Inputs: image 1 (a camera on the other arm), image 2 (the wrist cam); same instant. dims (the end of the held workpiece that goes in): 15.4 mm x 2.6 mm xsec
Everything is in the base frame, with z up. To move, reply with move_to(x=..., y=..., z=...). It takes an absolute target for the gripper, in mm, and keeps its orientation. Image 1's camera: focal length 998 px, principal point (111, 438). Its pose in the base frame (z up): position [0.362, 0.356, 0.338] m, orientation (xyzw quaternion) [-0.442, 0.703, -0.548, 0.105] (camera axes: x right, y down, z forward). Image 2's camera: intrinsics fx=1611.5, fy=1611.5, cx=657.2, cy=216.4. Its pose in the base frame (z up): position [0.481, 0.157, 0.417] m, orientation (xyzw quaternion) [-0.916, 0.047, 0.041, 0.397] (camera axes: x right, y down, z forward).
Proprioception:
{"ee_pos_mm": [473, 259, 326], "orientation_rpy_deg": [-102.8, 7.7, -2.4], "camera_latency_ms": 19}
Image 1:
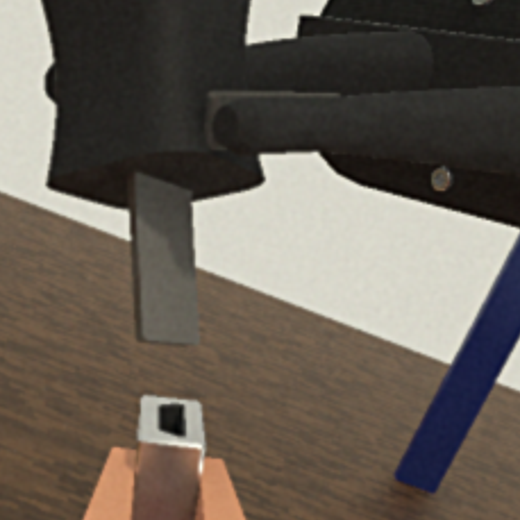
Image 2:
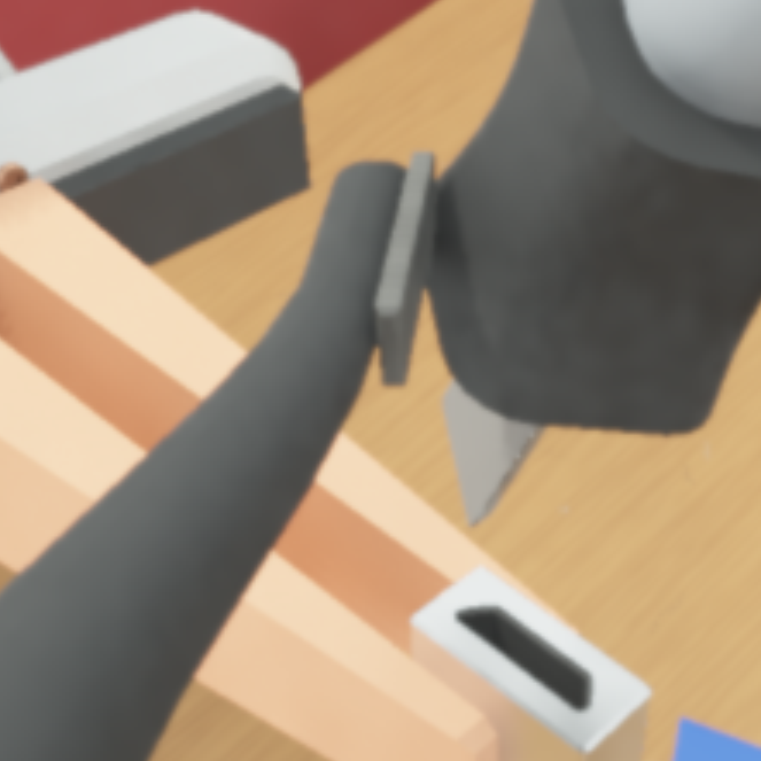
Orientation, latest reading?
[-102.8, 7.7, -2.4]

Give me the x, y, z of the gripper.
[473, 259, 326]
